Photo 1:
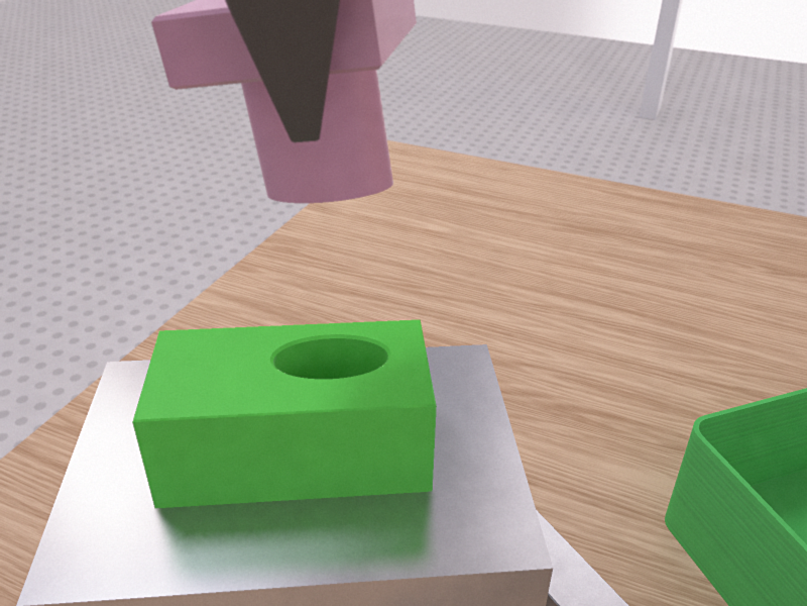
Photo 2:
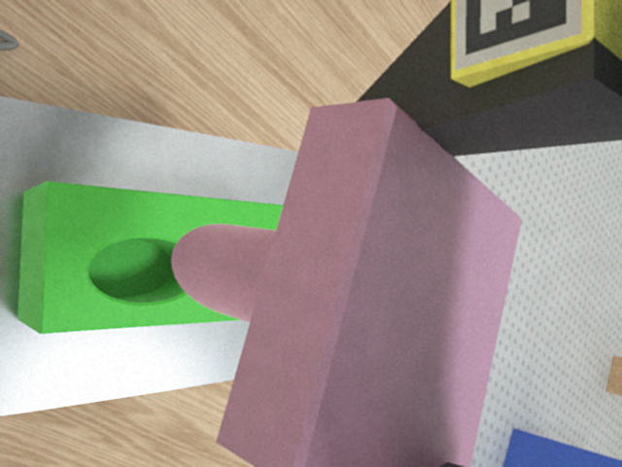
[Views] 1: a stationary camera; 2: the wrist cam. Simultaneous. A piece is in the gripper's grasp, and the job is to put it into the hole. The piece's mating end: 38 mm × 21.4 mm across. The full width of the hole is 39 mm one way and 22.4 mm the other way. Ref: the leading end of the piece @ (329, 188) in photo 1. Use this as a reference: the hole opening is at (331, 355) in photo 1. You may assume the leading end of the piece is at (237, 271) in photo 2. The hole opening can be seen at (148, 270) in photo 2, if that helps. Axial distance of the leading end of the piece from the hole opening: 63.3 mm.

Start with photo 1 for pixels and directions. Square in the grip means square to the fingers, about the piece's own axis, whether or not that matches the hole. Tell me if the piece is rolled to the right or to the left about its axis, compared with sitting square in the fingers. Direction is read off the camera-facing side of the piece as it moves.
Left
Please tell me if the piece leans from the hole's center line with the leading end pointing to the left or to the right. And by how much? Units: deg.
8° right
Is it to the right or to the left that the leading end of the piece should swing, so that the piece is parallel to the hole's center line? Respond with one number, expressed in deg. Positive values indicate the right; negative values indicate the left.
-8
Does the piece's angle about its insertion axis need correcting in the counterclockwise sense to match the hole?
Yes.
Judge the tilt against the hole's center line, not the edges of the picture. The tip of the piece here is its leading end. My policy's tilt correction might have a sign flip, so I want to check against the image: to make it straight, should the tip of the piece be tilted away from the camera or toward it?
The tip should be tilted away from the camera.
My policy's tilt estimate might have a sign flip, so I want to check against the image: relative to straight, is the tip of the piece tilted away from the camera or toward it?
The tip is tilted toward the camera.
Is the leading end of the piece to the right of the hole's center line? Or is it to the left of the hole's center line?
Right
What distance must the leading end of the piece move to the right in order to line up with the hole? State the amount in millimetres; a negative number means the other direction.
-2.2
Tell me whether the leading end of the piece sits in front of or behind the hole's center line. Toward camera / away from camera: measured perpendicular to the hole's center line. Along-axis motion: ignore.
In front
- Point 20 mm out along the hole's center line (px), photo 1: (328, 307)
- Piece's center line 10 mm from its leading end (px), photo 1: (323, 155)
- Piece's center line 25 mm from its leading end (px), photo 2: (312, 288)
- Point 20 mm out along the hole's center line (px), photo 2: (172, 272)
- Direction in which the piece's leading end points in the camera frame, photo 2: [-0.72, -0.09, 0.69]
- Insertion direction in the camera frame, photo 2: [-0.62, 0.02, 0.78]
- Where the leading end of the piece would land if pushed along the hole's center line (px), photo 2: (142, 264)
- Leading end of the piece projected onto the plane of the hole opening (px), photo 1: (337, 359)
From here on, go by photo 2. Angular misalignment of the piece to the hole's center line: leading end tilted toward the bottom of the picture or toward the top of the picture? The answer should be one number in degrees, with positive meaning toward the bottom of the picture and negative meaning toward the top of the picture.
-5
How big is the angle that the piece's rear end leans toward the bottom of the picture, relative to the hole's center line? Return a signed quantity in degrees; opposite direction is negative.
+5
